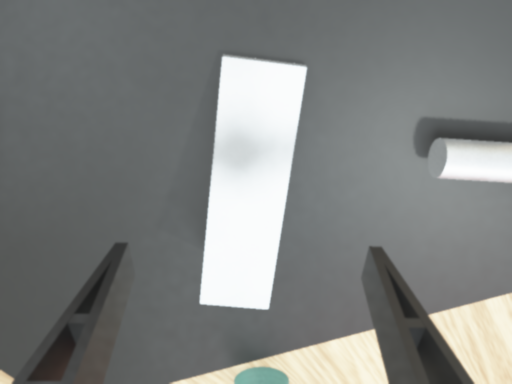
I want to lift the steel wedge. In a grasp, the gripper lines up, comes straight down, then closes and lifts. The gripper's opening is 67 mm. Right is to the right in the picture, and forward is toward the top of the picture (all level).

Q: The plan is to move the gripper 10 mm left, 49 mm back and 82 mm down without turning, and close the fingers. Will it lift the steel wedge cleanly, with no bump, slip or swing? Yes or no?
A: Yes
